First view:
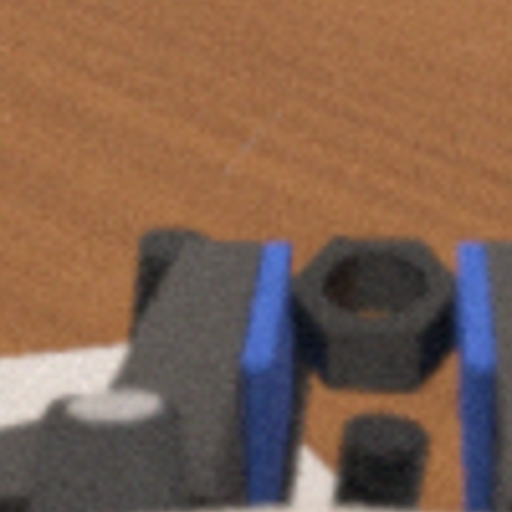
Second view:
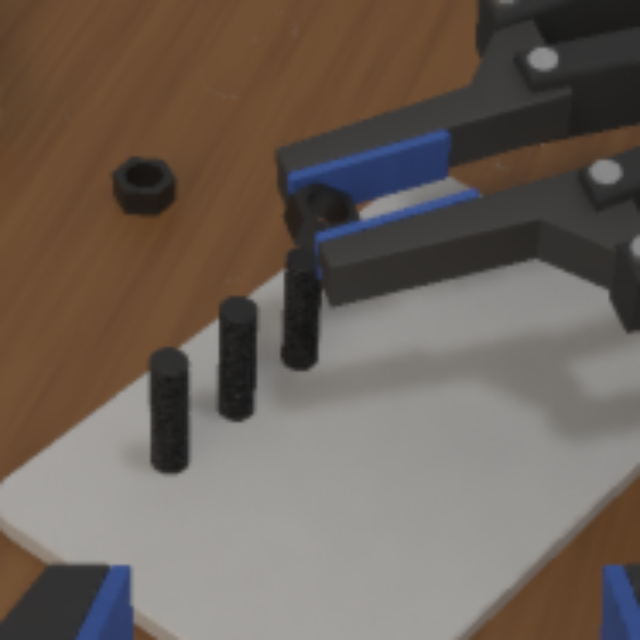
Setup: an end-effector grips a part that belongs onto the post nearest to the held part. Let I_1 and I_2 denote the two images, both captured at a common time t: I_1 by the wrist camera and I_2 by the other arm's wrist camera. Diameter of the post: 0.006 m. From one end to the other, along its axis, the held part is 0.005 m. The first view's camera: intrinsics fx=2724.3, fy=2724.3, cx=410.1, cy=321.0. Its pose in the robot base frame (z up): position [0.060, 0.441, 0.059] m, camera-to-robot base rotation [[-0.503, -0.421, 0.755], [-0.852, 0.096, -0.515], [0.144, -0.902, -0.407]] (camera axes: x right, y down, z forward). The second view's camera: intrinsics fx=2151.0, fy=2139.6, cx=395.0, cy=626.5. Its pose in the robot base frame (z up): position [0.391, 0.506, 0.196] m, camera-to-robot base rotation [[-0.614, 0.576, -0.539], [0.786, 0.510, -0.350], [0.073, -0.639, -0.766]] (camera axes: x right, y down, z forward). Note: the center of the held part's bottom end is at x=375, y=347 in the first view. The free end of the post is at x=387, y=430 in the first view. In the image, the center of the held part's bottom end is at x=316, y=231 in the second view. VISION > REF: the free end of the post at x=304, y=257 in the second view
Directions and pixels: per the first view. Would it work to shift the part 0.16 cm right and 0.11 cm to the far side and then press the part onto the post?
Not yet. Tilt the part's top 7° right and 15° to the far side, pivoting on its bottom. Then make that move, and push it straight on.
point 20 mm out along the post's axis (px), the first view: x=432, y=143
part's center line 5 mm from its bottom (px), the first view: x=374, y=285
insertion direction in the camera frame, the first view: [-0.14, 0.90, 0.41]
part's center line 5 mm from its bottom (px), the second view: x=327, y=207
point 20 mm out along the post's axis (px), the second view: x=310, y=151
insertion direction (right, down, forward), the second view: [-0.07, 0.64, 0.77]
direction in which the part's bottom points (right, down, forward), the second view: [-0.35, 0.57, 0.74]
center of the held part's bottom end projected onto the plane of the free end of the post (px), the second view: x=314, y=263
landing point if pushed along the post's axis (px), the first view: x=361, y=434

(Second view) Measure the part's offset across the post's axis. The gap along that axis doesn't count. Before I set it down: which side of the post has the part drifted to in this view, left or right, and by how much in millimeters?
Right, 1.5 millimeters
